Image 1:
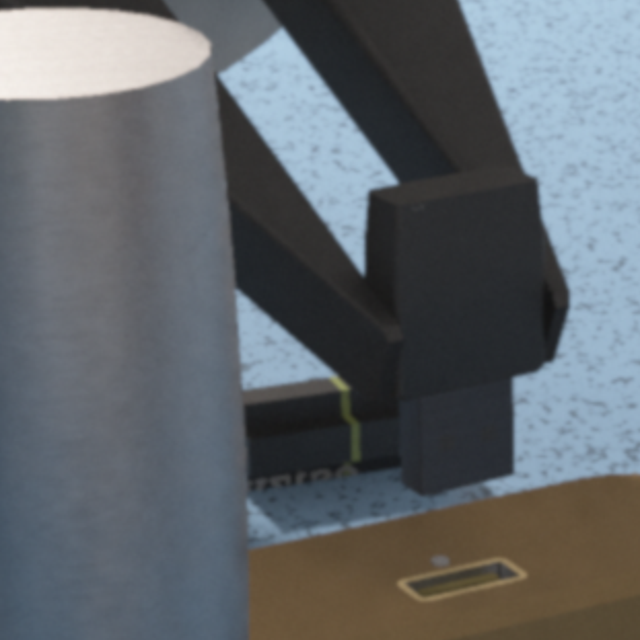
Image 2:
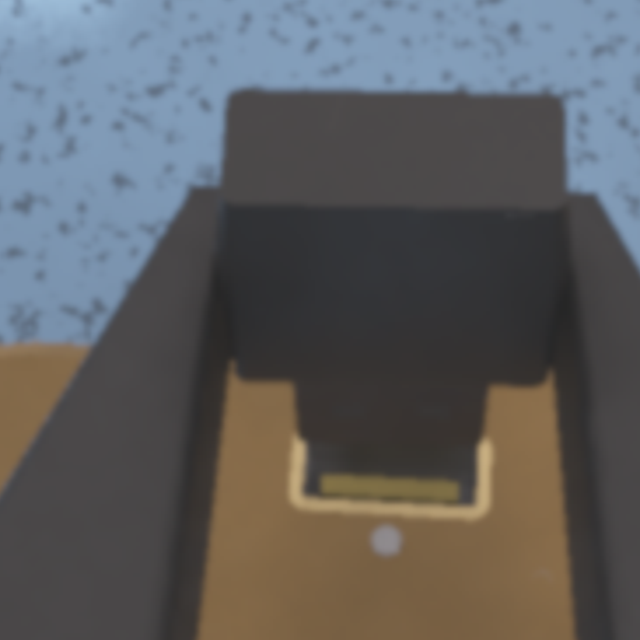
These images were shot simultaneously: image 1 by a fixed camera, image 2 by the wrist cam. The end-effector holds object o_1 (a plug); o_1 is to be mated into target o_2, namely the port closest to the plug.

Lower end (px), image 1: [458, 480]
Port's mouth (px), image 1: [462, 579]
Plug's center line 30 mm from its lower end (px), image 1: [454, 218]
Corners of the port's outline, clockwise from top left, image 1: [402, 583], [500, 561], [521, 576], [423, 598]
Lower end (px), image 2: [390, 413]
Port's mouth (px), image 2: [390, 471]
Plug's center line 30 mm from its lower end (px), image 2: [394, 183]
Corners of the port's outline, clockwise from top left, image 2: [305, 434], [479, 444], [477, 508], [300, 498]
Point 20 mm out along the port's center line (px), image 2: [393, 343]
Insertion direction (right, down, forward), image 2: [-0.01, 0.54, 0.84]
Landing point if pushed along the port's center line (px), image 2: [389, 482]
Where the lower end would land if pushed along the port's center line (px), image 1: [458, 576]
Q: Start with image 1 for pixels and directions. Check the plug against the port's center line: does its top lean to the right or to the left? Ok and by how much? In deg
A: Left, 0.5 degrees
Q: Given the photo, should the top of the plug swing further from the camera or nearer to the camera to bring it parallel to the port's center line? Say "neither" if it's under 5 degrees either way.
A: neither
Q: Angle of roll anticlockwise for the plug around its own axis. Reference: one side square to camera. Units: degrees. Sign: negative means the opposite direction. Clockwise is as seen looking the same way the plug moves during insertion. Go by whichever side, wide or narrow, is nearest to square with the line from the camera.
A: 30.4
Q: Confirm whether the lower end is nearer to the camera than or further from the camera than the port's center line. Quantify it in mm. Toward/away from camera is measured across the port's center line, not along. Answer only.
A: Further, 0.8 mm
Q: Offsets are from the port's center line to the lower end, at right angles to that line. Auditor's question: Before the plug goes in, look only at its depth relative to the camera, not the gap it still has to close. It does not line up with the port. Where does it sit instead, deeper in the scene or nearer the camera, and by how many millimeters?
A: Deeper in the scene, 0.8 mm
